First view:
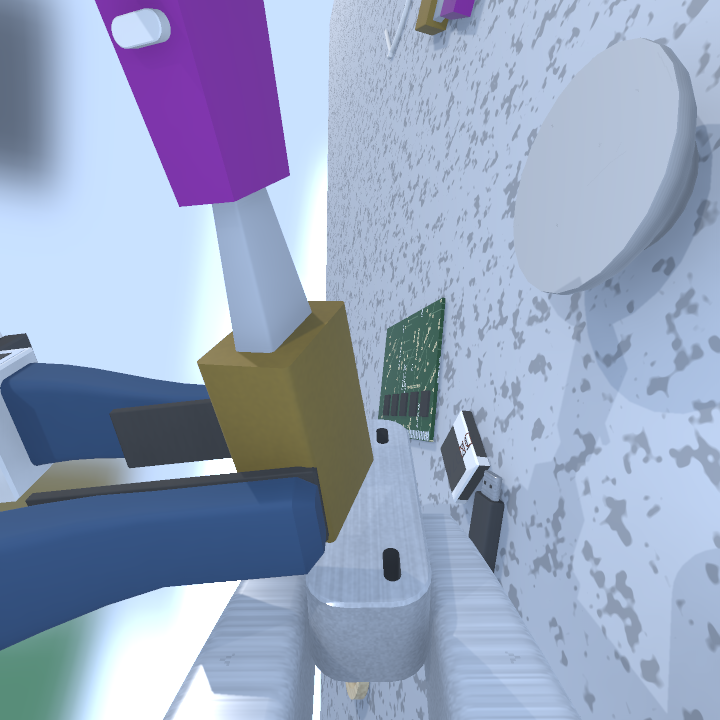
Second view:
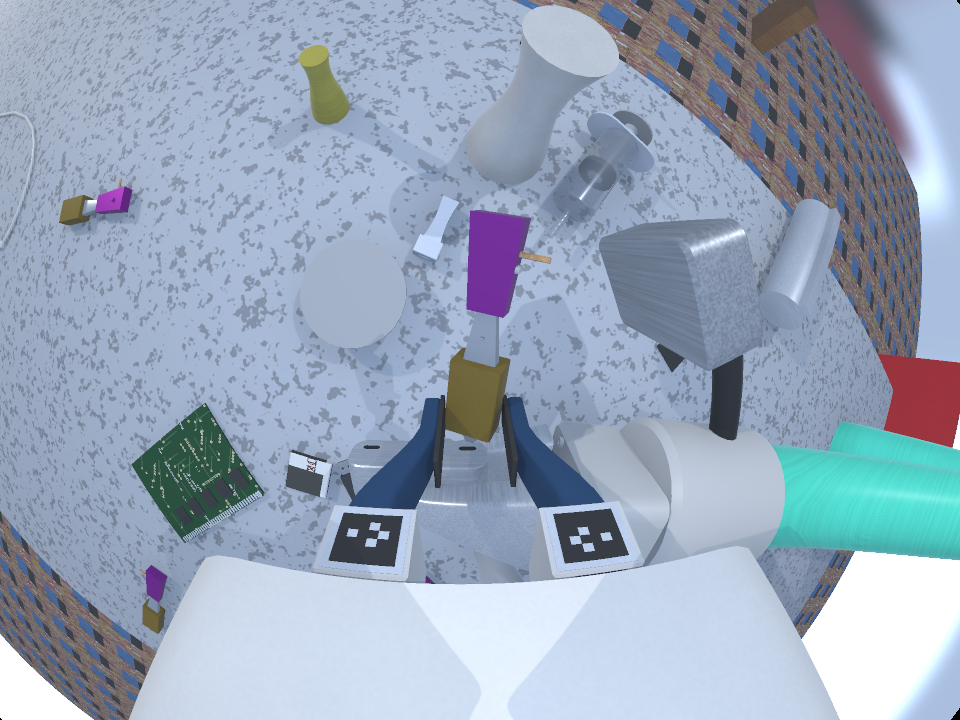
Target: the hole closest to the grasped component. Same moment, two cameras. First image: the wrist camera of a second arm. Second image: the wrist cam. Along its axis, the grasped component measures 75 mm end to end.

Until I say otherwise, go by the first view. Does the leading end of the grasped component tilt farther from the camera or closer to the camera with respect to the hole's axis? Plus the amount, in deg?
farther, 7°
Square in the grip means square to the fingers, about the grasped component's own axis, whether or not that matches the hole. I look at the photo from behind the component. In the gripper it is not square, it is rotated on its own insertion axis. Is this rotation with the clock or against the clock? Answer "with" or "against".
with
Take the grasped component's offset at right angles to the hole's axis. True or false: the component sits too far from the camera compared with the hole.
False
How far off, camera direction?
1 mm too close to the camera.
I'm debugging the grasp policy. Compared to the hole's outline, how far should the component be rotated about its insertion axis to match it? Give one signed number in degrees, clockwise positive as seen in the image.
-20°
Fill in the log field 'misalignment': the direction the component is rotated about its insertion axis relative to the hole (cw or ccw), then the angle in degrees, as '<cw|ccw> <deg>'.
cw 20
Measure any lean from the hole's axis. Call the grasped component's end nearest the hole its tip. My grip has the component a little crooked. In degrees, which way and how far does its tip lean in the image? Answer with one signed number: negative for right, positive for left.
-8°
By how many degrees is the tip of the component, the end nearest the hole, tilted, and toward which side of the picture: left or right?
8° to the right
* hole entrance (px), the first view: x=391, y=564
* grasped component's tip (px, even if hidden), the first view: x=327, y=523
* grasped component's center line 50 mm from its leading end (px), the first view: x=231, y=165
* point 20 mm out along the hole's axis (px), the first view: x=392, y=453
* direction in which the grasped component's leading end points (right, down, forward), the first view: [0.16, 0.87, 0.48]
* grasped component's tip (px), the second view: x=469, y=441
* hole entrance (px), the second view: x=467, y=448
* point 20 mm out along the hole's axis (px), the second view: x=466, y=401
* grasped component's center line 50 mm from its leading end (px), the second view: x=489, y=302
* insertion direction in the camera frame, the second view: [0.00, 0.95, 0.31]
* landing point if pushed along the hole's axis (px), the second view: x=469, y=462
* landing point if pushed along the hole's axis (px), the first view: x=329, y=568
